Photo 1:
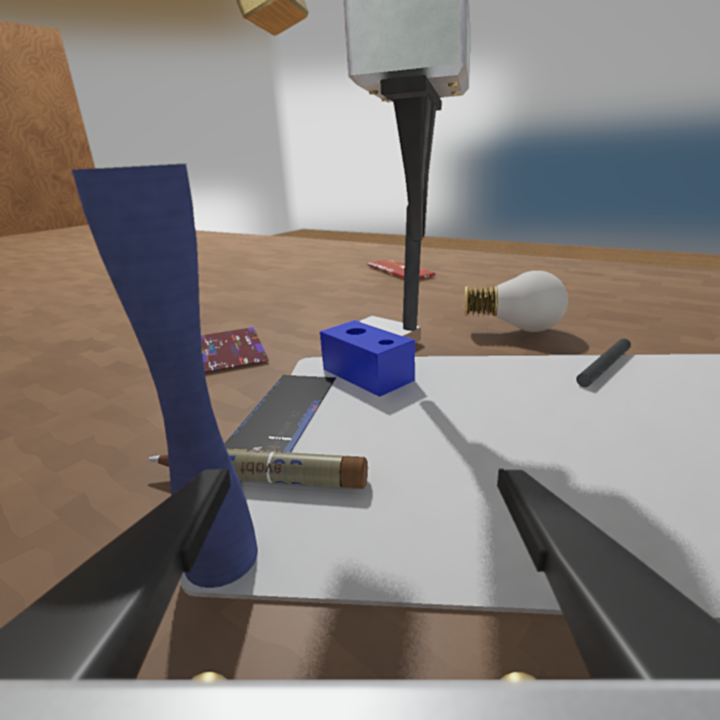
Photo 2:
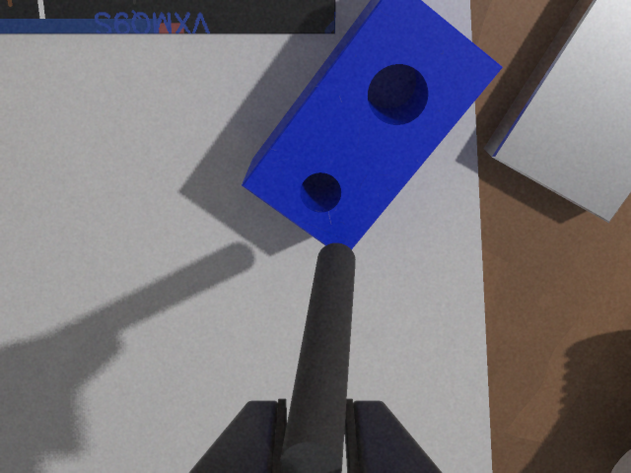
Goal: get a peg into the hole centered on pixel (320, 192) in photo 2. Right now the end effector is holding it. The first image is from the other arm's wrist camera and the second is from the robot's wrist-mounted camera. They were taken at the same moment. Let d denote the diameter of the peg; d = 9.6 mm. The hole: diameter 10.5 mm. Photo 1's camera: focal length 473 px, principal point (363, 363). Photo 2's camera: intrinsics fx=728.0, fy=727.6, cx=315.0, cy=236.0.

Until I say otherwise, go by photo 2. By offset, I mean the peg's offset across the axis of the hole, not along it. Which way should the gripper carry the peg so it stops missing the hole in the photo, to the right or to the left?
It should carry it to the left.
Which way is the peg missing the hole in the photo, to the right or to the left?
It's missing it to the right.
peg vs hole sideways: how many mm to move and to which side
4 mm, left
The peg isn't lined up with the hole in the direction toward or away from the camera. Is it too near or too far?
Too far
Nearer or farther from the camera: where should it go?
nearer
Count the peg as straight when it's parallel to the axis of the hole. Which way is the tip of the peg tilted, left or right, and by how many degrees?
Right, 4 degrees
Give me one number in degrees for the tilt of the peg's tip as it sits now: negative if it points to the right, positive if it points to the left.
-4°
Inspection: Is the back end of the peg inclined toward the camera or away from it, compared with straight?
The back end is inclined 3° away from the camera.
